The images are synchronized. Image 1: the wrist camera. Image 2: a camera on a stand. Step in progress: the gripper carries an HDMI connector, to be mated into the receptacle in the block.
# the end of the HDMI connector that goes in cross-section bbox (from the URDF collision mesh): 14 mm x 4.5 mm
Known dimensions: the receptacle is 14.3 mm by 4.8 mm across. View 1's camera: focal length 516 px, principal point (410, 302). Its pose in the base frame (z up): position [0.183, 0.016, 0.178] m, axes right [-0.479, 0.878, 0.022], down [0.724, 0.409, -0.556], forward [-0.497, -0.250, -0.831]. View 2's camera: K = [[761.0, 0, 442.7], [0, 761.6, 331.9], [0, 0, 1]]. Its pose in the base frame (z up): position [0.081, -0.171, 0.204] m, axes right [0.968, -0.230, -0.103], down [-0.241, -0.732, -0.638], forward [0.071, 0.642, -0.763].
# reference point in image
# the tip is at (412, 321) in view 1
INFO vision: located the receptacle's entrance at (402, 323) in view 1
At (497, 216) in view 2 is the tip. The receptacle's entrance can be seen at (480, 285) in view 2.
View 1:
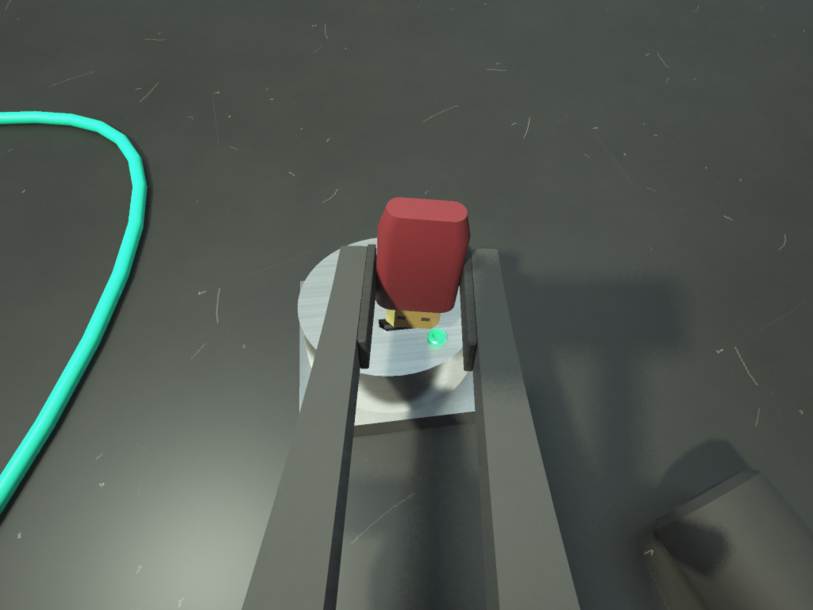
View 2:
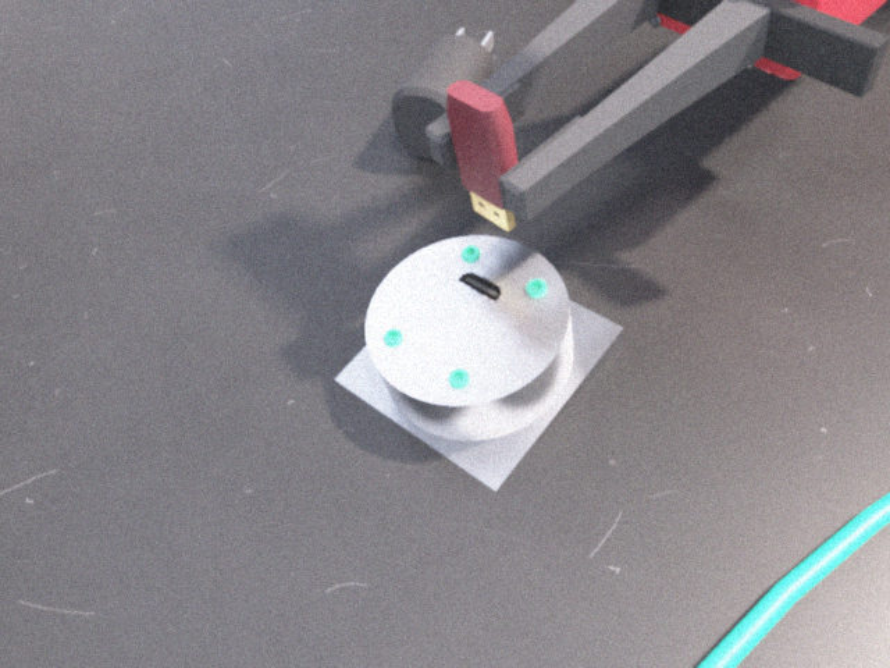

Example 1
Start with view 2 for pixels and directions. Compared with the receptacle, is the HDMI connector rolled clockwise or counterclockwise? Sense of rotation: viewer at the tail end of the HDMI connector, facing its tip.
clockwise
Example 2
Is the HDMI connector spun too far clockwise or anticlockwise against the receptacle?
clockwise
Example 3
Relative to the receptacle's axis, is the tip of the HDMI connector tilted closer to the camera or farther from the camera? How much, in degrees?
5° closer
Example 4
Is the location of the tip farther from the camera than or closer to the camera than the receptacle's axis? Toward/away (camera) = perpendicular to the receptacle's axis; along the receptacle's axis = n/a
farther
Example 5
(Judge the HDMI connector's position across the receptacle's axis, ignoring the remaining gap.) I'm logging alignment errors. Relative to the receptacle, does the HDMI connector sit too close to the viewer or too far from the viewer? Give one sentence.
It sits too far from the viewer.
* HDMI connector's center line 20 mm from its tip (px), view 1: (418, 271)
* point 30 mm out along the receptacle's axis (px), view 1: (401, 251)
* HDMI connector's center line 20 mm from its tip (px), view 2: (486, 159)
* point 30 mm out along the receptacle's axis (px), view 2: (464, 213)
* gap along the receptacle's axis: 1.6 cm
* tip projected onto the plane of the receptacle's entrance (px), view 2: (504, 254)
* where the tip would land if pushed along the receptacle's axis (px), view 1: (411, 356)
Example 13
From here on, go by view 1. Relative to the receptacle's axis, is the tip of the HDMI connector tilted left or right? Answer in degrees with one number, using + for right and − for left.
-4
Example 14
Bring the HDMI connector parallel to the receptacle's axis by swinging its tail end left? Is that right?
yes
